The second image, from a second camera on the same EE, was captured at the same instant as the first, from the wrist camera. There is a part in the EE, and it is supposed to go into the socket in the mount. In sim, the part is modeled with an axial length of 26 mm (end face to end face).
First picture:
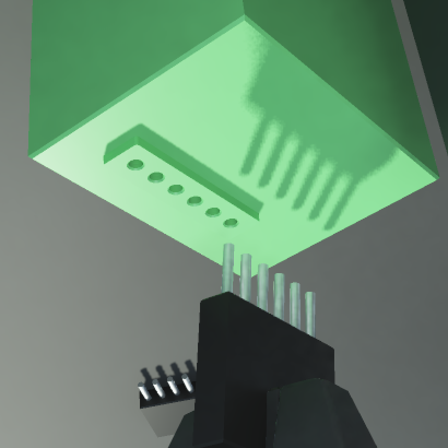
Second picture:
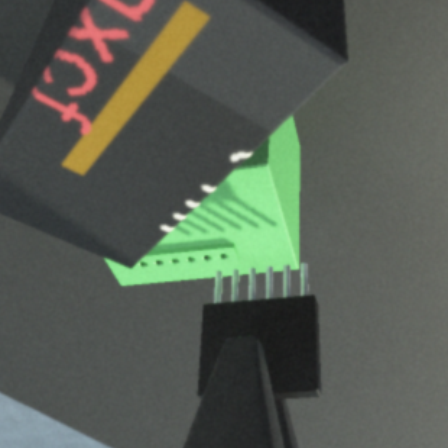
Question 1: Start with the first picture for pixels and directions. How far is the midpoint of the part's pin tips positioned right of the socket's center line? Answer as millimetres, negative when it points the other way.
9.6
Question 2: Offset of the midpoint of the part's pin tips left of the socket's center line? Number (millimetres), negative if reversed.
-9.6
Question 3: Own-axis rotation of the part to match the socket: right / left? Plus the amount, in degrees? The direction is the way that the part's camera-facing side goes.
0 deg
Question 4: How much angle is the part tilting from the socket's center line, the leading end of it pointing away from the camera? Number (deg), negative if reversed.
-5
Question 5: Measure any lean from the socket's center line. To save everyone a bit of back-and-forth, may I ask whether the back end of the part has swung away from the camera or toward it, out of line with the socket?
Away
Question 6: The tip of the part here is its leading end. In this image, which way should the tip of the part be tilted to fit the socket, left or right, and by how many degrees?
Left, 8 degrees
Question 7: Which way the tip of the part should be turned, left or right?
It should be turned to the left.
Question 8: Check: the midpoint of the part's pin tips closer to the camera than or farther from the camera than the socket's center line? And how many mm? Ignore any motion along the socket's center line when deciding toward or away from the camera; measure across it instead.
Farther, 13.7 mm
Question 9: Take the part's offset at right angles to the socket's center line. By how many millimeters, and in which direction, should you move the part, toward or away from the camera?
13.7 mm toward the camera
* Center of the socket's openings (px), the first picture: (185,195)
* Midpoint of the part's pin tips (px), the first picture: (271,270)
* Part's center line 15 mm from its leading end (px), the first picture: (269,380)
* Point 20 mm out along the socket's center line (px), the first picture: (198,340)
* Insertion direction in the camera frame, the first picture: [-0.13, -0.78, 0.62]
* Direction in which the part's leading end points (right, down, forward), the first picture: [0.00, -0.84, 0.54]
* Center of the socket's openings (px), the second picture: (183,260)
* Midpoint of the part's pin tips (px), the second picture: (261,268)
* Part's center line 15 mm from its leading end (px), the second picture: (260,339)
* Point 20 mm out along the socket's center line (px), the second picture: (170,346)
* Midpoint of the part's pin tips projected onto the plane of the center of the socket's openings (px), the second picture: (261,253)
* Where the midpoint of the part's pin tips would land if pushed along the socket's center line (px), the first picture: (267,247)
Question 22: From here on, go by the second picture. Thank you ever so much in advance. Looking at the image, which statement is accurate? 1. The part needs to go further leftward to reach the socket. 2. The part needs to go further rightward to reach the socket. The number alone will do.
1
